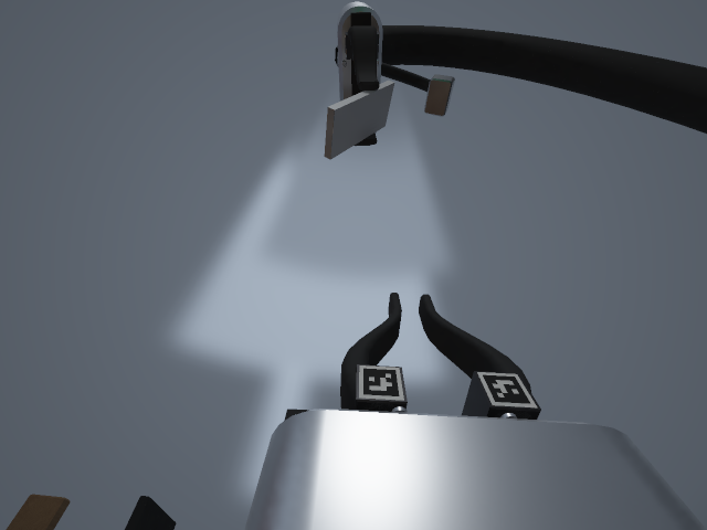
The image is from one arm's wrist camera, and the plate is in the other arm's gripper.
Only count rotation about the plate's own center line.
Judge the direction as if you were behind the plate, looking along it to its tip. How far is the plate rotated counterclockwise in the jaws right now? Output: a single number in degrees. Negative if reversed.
10
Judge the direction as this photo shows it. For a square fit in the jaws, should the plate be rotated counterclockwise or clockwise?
counterclockwise
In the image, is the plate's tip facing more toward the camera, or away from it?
toward
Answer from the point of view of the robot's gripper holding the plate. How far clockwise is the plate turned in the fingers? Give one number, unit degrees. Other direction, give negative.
-10
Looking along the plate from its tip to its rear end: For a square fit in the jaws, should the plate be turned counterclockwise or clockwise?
counterclockwise
